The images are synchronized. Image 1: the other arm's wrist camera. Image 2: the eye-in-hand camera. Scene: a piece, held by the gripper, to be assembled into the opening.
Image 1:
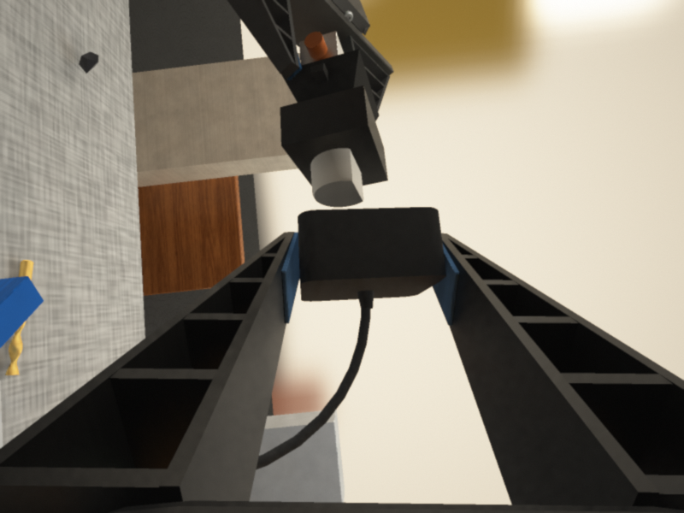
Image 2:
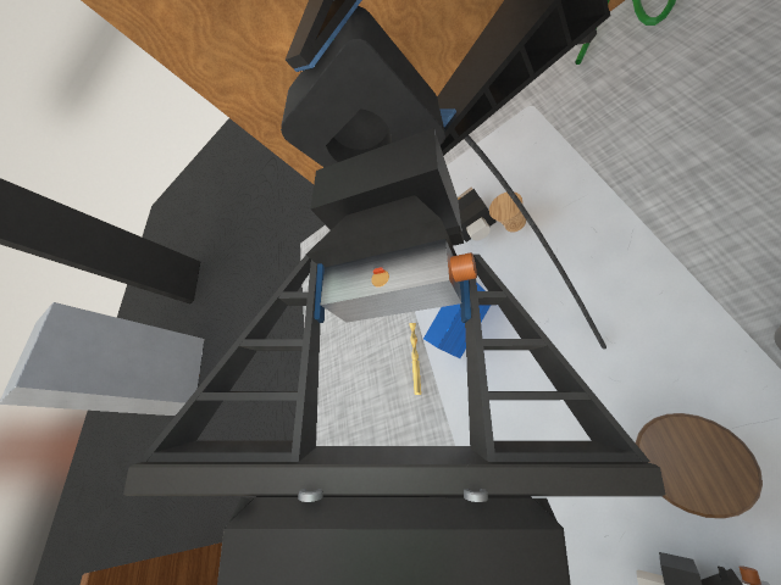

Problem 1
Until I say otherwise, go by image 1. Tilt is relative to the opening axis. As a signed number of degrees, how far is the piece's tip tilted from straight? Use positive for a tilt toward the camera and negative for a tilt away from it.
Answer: +4°
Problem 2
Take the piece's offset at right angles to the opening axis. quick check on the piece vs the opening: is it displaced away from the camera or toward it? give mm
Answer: toward the camera, 9.4 mm
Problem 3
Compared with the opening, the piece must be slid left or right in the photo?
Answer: Right
